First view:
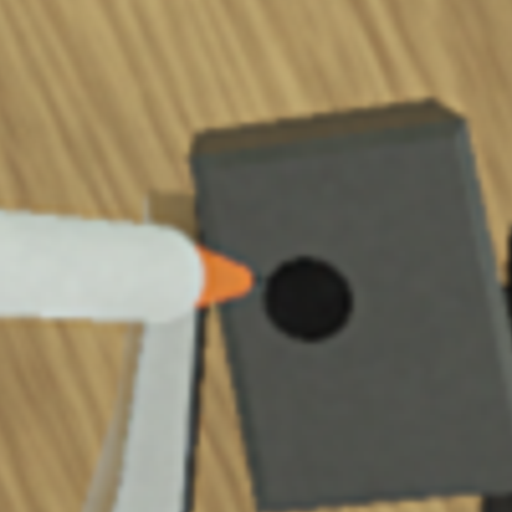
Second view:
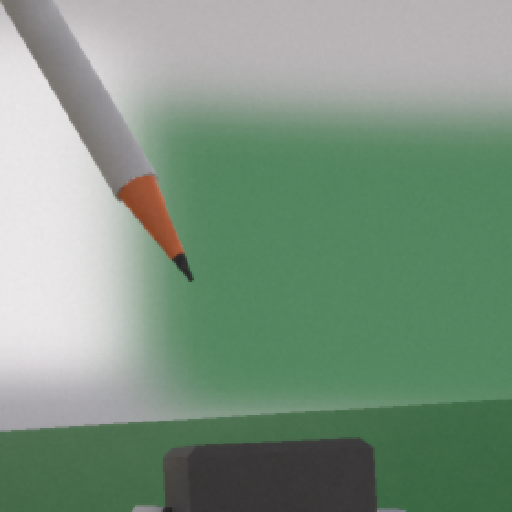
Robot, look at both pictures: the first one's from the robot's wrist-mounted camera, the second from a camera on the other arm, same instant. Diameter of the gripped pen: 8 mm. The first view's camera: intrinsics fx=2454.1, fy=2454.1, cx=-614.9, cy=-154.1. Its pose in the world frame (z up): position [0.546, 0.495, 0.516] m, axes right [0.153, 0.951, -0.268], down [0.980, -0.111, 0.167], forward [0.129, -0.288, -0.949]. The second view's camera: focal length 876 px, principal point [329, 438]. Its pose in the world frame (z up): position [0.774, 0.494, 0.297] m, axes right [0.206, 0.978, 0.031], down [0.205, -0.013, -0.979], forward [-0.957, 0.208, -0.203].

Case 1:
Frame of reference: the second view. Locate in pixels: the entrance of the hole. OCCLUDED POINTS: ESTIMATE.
[226, 444]

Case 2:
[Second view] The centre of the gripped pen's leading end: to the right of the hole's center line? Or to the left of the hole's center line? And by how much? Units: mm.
4 mm left

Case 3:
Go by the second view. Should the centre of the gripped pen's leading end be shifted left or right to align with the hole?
right

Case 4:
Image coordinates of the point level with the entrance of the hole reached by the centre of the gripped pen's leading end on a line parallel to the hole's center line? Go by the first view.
[260, 250]

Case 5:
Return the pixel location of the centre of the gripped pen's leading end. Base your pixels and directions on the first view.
[262, 281]

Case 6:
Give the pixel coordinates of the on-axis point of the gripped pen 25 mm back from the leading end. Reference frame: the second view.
[117, 155]

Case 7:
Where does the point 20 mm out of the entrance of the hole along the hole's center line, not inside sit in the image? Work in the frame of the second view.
[220, 321]

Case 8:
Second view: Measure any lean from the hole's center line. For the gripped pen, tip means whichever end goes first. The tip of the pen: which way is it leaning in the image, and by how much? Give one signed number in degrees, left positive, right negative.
-27°

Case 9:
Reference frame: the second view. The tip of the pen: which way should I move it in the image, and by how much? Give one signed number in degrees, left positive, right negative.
27°

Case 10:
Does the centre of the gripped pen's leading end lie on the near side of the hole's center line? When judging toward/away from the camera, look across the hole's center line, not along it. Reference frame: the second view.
no

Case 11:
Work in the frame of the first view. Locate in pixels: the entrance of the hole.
[307, 299]

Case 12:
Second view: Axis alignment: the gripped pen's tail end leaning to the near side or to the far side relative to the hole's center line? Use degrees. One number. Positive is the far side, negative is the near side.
8

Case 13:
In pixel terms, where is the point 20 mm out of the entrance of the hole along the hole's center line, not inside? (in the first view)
[313, 326]

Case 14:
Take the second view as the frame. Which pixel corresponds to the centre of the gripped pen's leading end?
[191, 280]

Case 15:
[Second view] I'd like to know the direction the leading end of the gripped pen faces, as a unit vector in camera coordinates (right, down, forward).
[0.51, 0.86, -0.07]

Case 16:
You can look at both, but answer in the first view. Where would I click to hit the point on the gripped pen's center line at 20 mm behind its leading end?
[149, 273]

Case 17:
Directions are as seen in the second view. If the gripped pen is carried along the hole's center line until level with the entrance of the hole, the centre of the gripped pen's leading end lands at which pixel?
[199, 446]
